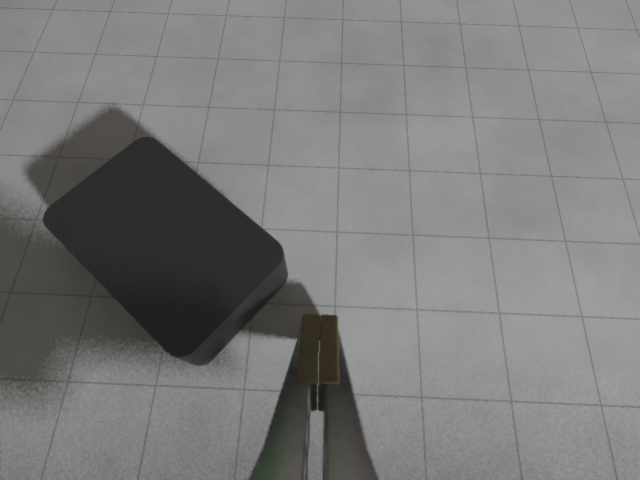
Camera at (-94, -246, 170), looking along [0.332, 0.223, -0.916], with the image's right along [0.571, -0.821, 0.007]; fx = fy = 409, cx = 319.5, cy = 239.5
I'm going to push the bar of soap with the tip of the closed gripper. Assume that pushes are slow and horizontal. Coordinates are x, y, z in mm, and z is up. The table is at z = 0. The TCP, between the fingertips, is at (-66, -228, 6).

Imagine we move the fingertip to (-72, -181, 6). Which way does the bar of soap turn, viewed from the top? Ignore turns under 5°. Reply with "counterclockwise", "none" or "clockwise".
none

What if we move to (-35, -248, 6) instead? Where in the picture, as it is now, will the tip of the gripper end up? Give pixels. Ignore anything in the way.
(402, 293)

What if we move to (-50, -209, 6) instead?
(303, 272)

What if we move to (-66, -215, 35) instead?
(290, 288)

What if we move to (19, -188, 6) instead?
(352, 138)
